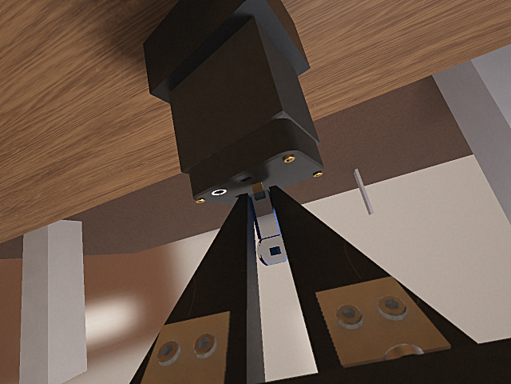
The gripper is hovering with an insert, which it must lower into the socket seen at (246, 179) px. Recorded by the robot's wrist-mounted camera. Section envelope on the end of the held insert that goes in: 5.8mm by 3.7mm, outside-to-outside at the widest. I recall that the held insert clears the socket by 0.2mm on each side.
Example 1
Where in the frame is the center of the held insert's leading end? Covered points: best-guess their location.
(256, 184)

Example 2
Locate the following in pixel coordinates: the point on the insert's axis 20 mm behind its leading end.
(265, 217)

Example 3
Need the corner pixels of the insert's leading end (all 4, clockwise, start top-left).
(251, 184), (260, 181), (262, 183), (253, 186)

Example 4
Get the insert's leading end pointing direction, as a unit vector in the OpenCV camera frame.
[-0.22, -0.94, 0.26]

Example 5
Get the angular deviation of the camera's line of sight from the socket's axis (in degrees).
70°

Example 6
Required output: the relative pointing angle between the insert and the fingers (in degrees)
54°

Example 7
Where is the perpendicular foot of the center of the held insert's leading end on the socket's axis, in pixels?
(247, 181)

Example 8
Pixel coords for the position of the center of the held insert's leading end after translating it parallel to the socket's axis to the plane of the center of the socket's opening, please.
(256, 182)

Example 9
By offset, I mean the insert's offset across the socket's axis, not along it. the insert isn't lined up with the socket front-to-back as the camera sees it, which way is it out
back, away from the camera

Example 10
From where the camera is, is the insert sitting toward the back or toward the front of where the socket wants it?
back

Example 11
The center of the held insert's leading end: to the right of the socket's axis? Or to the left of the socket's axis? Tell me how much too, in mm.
Right, 5.0 mm

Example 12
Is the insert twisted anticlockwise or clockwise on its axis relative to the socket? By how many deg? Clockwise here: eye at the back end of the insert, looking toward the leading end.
Hard to tell from this view: probably between 41° clockwise and 5° anticlockwise. A closer look or another angle would help.

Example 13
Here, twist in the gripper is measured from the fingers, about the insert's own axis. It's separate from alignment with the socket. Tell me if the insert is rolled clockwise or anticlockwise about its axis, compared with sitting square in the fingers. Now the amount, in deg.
Can't tell exactly from this view: somewhere between 4° anticlockwise and 50° anticlockwise. I'd look again from closer, or from another side.
